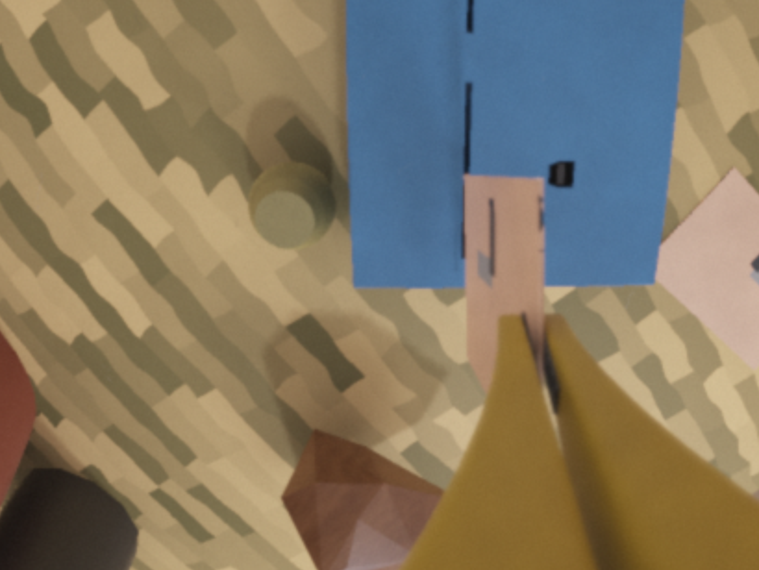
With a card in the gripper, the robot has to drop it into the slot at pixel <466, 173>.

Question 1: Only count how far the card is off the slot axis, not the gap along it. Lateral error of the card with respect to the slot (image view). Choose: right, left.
Left

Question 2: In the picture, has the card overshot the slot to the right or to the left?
It has overshot to the left.

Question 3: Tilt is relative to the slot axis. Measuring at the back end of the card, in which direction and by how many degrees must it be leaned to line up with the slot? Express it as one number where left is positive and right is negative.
+7°

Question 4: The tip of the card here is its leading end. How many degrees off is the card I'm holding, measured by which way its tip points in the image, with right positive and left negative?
-7°

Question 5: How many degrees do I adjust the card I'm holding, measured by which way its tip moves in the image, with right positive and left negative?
7°

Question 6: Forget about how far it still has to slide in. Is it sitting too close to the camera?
No

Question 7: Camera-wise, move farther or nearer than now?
Nearer

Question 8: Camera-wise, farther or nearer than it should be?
Farther

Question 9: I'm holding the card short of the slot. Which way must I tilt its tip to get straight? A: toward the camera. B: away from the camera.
A
